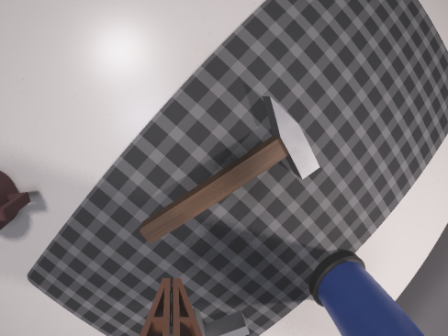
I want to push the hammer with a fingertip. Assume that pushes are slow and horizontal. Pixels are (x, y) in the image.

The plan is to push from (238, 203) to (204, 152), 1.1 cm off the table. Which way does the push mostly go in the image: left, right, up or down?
up

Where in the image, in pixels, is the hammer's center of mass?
(283, 147)

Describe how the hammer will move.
It slides, and turns clockwise by about 35° (seen from above).
